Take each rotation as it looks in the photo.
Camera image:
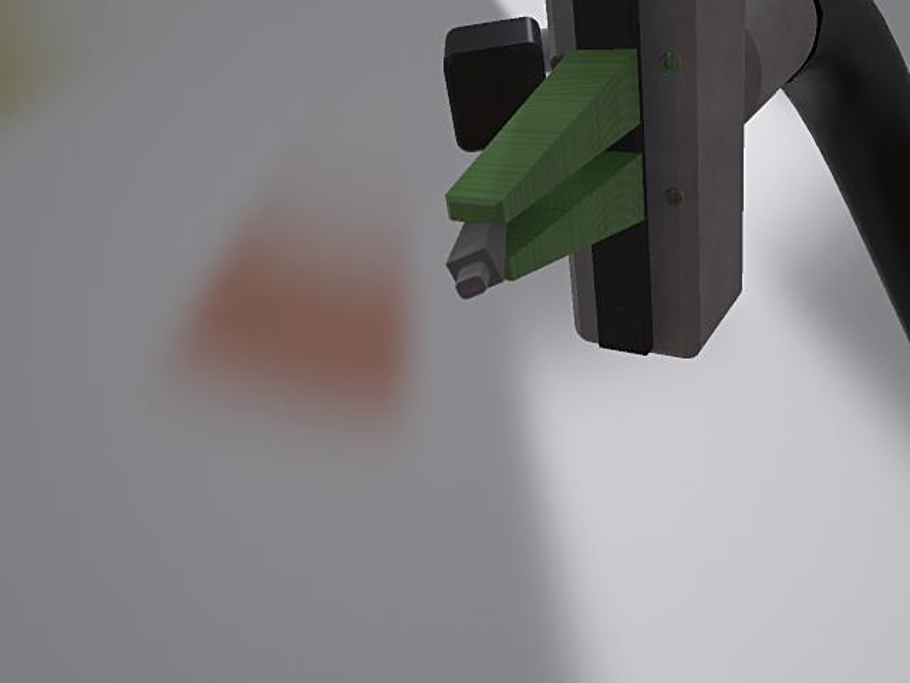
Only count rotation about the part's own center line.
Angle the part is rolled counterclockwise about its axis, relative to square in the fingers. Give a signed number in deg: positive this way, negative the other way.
19
